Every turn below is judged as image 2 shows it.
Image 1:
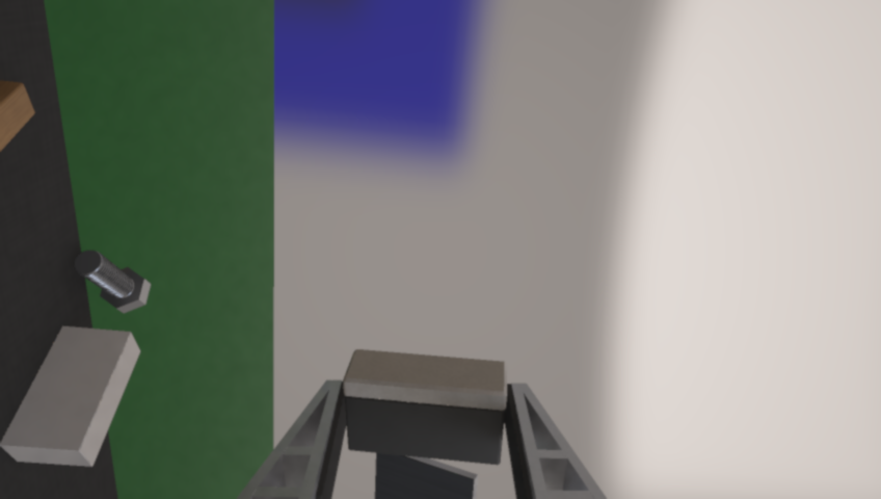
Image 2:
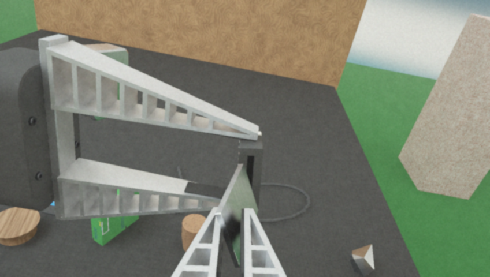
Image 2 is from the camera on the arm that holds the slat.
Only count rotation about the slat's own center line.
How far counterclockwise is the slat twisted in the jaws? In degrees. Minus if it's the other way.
19
